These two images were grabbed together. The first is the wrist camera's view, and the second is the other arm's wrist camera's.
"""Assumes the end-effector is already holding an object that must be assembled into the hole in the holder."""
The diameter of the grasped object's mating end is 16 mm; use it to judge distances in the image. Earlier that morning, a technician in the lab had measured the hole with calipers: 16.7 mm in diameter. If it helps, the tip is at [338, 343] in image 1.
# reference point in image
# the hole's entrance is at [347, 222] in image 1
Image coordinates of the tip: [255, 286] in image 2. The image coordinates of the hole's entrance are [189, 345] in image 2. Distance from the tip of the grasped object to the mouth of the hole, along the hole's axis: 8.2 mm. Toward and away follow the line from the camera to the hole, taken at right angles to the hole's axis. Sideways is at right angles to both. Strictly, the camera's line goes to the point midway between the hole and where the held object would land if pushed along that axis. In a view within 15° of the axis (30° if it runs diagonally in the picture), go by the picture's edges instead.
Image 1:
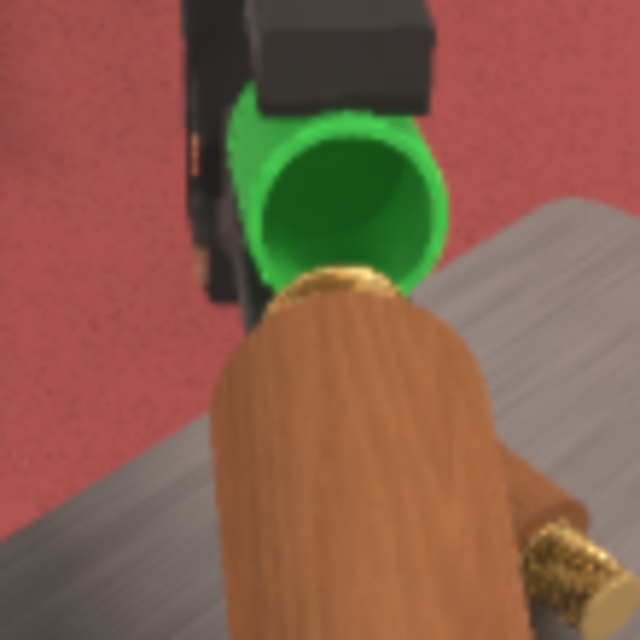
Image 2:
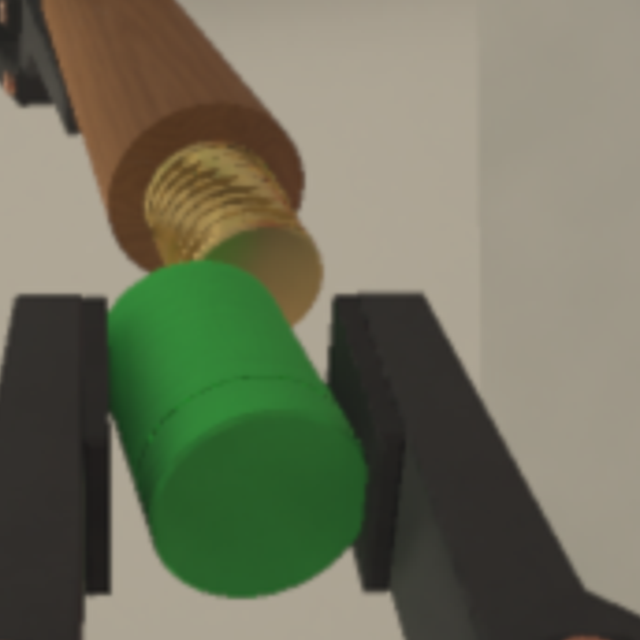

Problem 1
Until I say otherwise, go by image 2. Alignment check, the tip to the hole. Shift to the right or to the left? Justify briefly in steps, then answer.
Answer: Tip at [255, 286], hole at [189, 345]
Gap along the axis ≈ 8.2 mm
Pushed straight in, it lands at [277, 324]
Its miss has a component of 87.8 px to the right
Scale that way ≈ 9.89 px/mm
Offset = 87.8 / 9.89 = 8.9 mm
Answer: Left
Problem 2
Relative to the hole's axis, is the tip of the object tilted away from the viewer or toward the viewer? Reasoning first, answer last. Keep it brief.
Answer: Tip at [255, 286]
50 mm back along its center line: [154, 99]
If it were straight, that would be at [159, 119]
The difference has a component of 20.6 px toward the viewer
At about 6.68 px/mm, that's 20.6 / 6.68 = 3.1 mm
Its rear end leans asin(3.1 / 50) = 4° that way, so its tip points away from the viewer
Answer: Away
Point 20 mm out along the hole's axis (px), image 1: [373, 292]
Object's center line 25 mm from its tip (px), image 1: [352, 445]
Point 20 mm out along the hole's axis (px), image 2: [150, 257]
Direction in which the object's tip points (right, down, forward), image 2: [0.19, 0.50, -0.84]
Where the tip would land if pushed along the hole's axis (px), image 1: [329, 313]
